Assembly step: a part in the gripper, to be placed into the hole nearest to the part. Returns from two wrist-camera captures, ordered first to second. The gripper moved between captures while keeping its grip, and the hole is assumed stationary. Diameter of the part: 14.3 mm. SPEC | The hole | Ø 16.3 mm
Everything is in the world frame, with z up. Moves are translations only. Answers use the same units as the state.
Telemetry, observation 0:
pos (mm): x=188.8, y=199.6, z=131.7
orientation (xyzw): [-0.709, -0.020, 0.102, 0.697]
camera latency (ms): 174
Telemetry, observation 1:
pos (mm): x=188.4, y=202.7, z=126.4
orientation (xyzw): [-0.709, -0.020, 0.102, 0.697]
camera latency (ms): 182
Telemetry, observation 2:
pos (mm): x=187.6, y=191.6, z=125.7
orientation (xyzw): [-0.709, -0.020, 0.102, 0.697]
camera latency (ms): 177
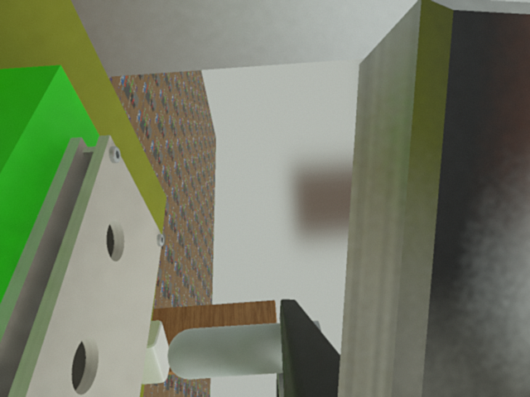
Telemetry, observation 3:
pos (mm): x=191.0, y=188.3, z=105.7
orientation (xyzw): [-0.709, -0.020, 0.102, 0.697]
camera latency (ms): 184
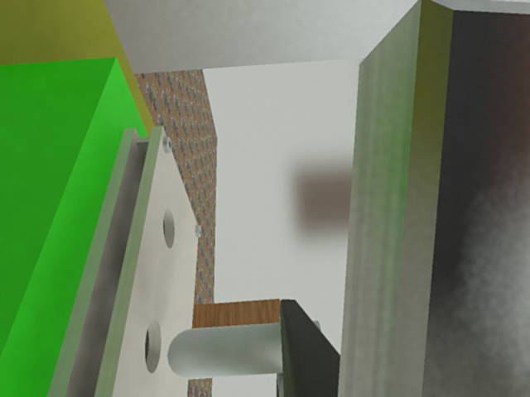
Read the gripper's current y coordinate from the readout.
188.3 mm
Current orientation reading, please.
[-0.709, -0.020, 0.102, 0.697]
